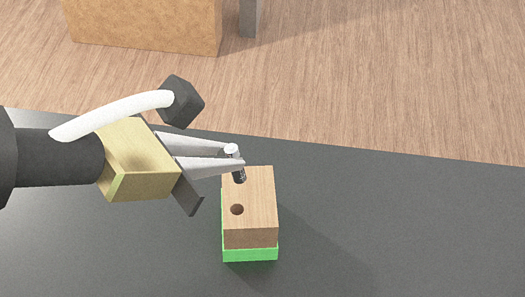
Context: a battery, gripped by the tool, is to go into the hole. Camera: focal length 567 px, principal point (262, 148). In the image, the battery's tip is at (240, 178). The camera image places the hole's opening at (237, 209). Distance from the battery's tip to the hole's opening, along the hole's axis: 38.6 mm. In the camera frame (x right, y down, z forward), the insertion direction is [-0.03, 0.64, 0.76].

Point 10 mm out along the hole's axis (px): (237, 204)
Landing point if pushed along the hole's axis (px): (240, 200)
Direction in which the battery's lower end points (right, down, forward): [0.15, 0.64, 0.75]
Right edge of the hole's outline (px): (244, 209)
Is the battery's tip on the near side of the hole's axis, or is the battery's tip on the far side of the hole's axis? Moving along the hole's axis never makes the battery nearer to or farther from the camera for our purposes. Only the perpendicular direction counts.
Far side
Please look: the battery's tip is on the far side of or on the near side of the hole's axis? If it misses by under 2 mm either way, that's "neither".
Far side
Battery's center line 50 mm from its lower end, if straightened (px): (239, 148)
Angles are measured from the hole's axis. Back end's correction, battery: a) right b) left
a
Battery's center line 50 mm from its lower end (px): (230, 148)
